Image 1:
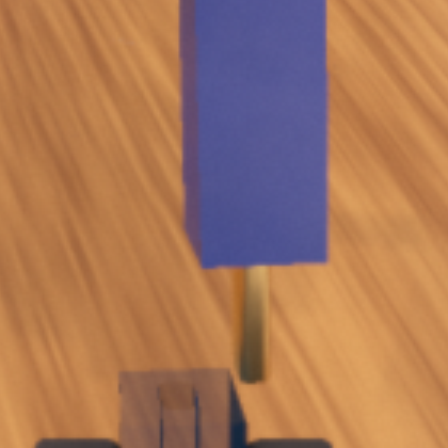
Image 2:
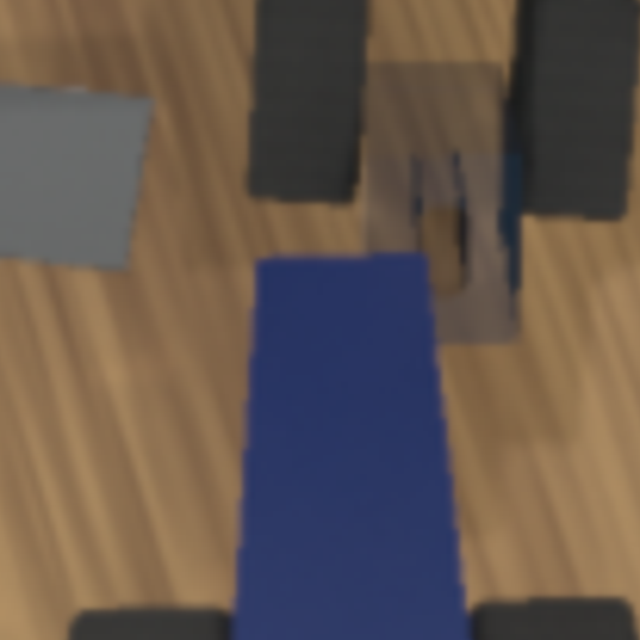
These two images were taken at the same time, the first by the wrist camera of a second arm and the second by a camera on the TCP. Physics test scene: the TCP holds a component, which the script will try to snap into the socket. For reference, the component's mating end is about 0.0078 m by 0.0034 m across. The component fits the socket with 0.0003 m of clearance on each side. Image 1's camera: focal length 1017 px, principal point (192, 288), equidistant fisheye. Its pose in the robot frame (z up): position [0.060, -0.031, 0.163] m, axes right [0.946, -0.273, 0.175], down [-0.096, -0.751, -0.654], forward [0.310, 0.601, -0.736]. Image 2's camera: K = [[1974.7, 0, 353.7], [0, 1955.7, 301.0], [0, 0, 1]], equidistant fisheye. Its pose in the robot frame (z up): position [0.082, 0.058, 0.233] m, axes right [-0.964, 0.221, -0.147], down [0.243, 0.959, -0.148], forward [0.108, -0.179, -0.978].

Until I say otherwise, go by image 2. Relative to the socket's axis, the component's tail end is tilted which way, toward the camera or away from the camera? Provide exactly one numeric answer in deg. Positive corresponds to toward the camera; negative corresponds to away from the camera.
-0.9
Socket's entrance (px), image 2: (443, 251)
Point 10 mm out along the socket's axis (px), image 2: (450, 304)
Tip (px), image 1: (251, 372)
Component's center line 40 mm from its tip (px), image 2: (350, 571)
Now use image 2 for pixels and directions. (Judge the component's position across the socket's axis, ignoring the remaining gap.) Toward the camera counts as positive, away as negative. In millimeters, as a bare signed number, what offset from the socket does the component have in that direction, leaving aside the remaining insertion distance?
-3.0
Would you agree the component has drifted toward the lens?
No
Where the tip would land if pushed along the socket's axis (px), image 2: (343, 290)
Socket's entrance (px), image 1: (178, 395)
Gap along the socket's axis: 1.1 mm
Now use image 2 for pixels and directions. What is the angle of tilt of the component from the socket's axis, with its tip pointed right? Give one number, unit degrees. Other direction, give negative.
-0.4
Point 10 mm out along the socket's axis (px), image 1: (176, 305)
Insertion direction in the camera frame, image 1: [0.02, 0.97, 0.25]
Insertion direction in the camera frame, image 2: [-0.01, -0.43, 0.90]
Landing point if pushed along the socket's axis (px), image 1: (251, 381)
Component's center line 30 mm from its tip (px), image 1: (247, 98)
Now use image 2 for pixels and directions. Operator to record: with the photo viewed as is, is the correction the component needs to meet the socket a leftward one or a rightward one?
Rightward
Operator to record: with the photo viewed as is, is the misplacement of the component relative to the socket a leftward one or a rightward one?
Leftward
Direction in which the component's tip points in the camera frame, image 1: [0.02, 0.97, 0.24]
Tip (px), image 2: (343, 296)
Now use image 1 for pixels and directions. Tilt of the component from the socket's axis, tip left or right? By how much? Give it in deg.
Right, 0.5 degrees
